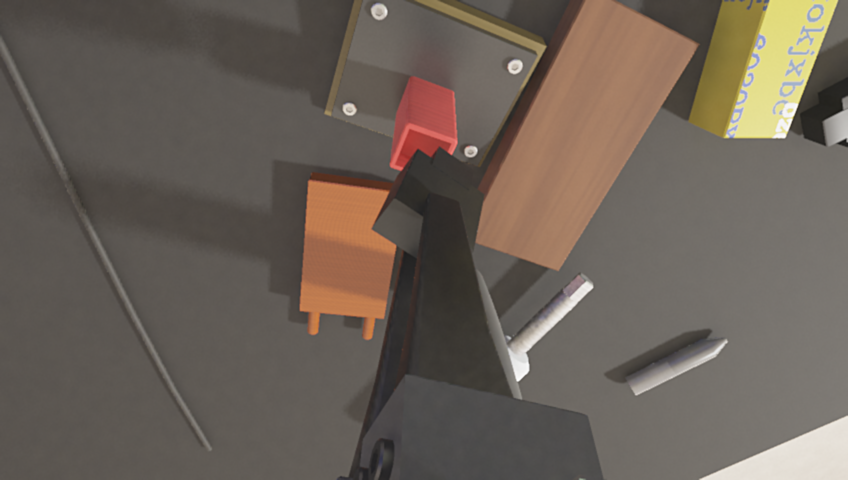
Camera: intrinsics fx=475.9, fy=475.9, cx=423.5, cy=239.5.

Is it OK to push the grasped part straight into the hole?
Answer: No. Tilt the grasped part's rear end 11 degrees to the right and 4 degrees further from the camera, pivoting on its leading end. Roll it 12 degrees anticlockwise, as seen from its rear end. Move the grasped part 6.4 mm to the left and 1.3 mm further from the camera. Then slide it straight in.
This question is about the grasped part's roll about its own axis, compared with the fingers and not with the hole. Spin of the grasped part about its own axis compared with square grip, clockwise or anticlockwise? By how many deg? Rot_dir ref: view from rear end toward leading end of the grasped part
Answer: 12 degrees clockwise
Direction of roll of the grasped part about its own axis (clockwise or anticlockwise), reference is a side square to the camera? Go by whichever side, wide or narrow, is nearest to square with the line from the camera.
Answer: Clockwise
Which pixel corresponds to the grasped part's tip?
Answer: (445, 171)
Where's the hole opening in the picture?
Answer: (422, 154)
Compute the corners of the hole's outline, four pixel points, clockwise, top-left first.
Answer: (409, 128), (452, 143), (435, 178), (394, 165)
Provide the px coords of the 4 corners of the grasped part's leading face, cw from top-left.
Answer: (439, 146), (472, 169), (450, 195), (418, 174)
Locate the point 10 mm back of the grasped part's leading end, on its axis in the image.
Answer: (438, 190)
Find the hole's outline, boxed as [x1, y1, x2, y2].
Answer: [394, 128, 452, 178]
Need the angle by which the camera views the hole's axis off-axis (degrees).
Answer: 32
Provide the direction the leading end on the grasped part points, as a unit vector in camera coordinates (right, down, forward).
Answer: [0.20, -0.61, 0.77]
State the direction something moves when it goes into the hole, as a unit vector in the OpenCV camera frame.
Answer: [0.02, -0.67, 0.74]
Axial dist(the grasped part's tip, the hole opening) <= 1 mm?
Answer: No
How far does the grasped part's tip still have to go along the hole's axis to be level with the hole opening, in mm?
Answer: 10.9 mm
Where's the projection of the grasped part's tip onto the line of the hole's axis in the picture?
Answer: (421, 175)
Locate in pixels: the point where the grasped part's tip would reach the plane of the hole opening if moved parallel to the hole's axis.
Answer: (444, 150)
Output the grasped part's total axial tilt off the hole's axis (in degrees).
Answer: 11
